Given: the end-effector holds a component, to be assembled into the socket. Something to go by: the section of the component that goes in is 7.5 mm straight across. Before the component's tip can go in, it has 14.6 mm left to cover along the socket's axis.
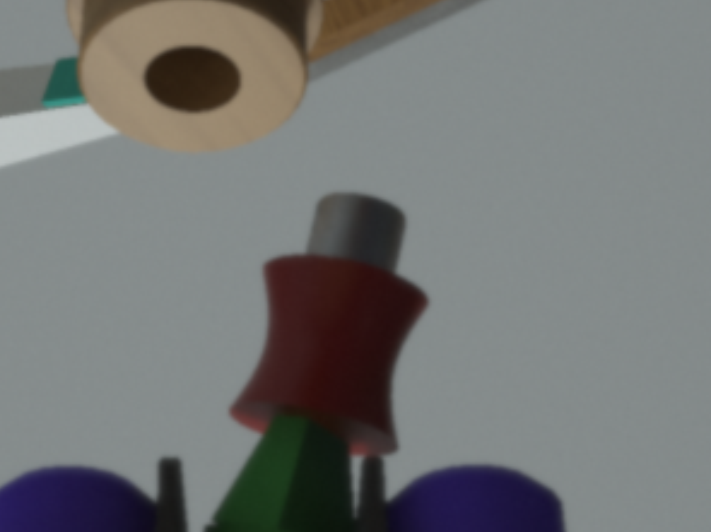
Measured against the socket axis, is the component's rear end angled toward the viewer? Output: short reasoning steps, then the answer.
If it were straight, the component would be seen about 52° from end-on
It's seen about 69° from end-on
Its rear end leans 69 - 52 = 17° away from the viewer, so its tip points toward the viewer
Answer: No
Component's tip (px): (362, 210)
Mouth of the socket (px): (192, 79)
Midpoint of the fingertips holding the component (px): (271, 521)
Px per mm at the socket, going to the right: 11.5
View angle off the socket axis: 47°
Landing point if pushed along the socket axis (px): (357, 77)
